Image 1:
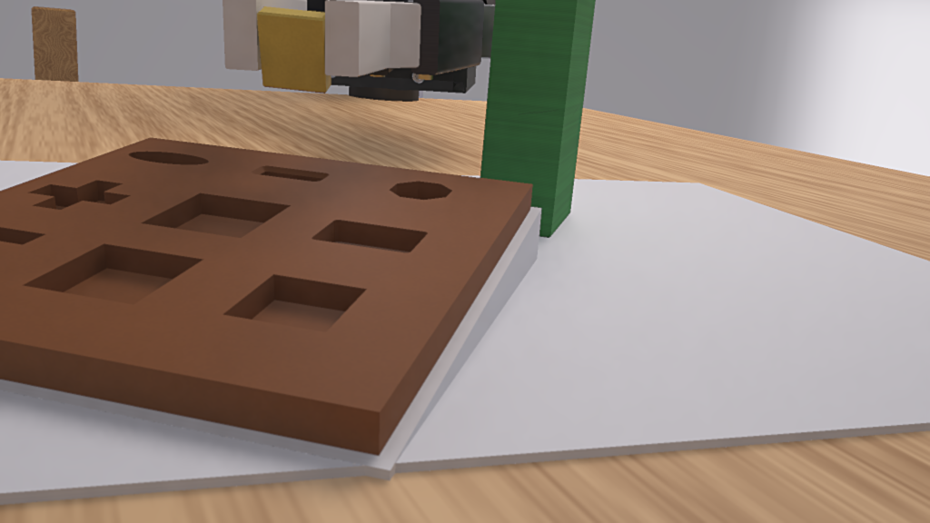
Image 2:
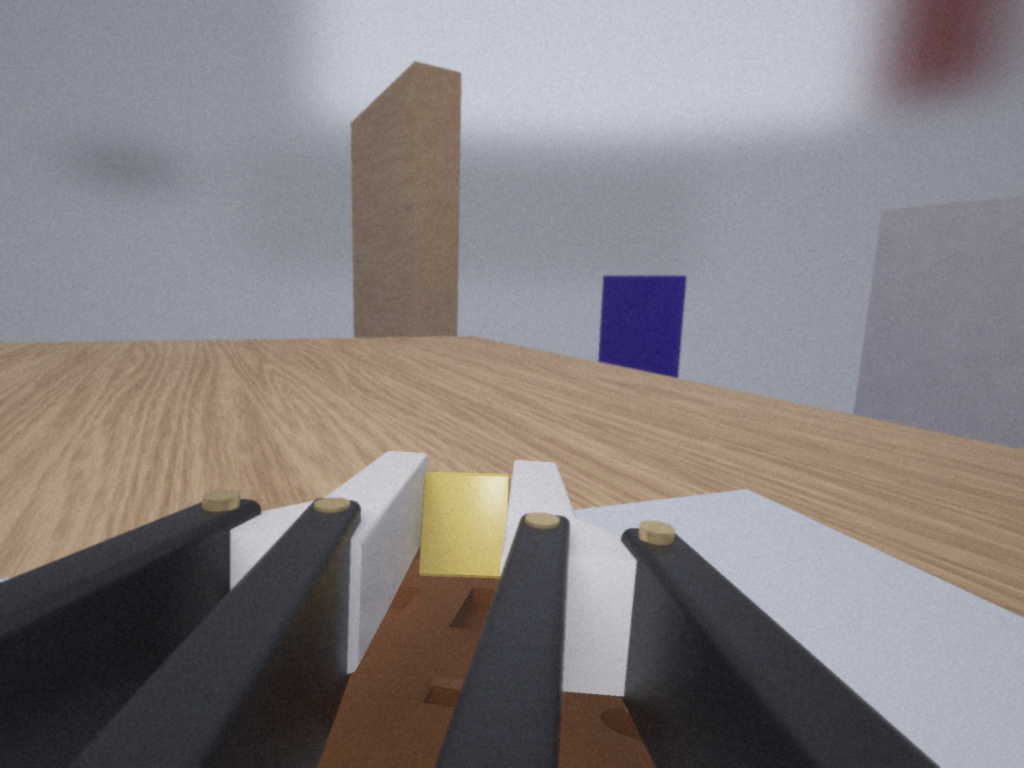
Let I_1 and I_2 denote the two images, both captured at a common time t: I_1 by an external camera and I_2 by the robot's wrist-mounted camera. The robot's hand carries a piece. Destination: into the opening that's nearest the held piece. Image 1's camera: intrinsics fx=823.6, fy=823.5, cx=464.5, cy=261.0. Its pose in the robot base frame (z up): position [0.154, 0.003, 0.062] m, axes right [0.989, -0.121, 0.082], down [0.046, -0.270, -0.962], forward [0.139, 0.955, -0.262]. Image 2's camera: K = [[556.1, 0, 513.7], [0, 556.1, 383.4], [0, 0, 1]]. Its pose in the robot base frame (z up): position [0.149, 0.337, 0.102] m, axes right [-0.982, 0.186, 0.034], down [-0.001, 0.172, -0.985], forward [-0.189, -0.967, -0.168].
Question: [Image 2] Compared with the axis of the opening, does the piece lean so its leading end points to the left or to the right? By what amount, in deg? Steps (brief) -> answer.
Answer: Leading end at x=464, y=575
20 mm back along its center line: x=468, y=474
If it were straight, that would be at x=469, y=477
The difference has a component of 1.4 px to the left
At about 4.92 px/mm, that's 1.4 / 4.92 = 0.3 mm
Its rear end leans asin(0.3 / 20) = 1° that way, so its leading end points to the right
So: 1° right
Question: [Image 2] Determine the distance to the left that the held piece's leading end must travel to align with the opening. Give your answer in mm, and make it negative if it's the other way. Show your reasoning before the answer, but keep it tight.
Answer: Leading end at x=464, y=575, opening at x=471, y=695
Gap along the axis ≈ 24.5 mm
Pushed straight in, it lands at x=458, y=693
Its miss has a component of 13.4 px to the left
Scale that way ≈ 4.93 px/mm
Offset = 13.4 / 4.93 = 2.7 mm
So: -2.7
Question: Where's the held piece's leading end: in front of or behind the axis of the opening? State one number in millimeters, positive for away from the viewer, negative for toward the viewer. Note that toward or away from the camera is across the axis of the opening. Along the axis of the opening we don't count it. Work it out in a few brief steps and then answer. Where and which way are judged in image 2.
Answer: Image 2: leading end at x=464, y=575, opening at x=471, y=695
Image 1: leading end at x=297, y=87, opening at x=290, y=173
Let g be the gap along the axis, d the offset away from image 2's camera, and s the offset to the right in image 2
s ≈ -2.7 mm
In image 2 it looks 21.1 mm out along the axis: 0.84 g + 0.53 d + 0.01 s = 21.1
In image 1 it looks 23.2 mm out along the axis: 0.96 g - 0.27 d + 0.06 s = 23.2
Solving: g = 24.6 mm, d = 0.9 mm
So: 0.9
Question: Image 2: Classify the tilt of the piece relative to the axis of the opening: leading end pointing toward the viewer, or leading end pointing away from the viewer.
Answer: Toward
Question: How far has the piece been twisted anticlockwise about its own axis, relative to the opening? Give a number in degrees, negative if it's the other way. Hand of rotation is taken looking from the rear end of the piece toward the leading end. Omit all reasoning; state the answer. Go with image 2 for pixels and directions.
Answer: 8
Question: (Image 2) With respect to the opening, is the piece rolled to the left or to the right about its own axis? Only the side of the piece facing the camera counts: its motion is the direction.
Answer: Right
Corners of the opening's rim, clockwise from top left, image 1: x=254, y=172, x=265, y=166, x=325, y=174, x=315, y=180
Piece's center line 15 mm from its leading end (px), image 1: x=294, y=32
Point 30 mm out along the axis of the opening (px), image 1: x=287, y=65
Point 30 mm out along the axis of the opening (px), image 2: x=478, y=550
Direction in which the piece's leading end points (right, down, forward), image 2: [-0.03, 0.98, -0.17]
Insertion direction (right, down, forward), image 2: [-0.05, 1.00, 0.05]
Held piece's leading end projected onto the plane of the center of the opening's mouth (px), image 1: x=299, y=174
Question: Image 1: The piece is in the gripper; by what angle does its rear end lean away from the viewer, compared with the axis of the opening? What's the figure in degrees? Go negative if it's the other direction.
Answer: -13
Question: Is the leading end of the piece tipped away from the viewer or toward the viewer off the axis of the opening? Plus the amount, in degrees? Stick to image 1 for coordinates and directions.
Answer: 13° away
